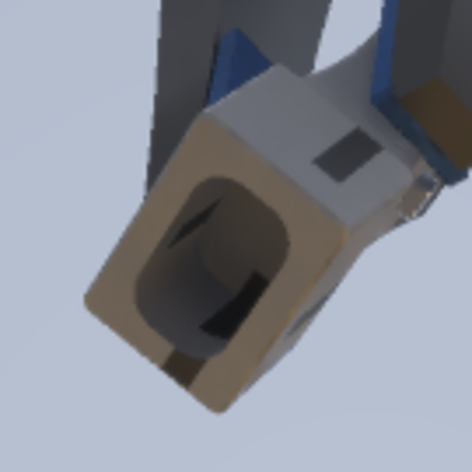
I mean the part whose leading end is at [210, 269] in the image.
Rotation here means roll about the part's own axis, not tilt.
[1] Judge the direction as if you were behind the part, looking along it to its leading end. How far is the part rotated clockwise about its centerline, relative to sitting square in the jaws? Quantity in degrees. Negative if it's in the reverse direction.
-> 23
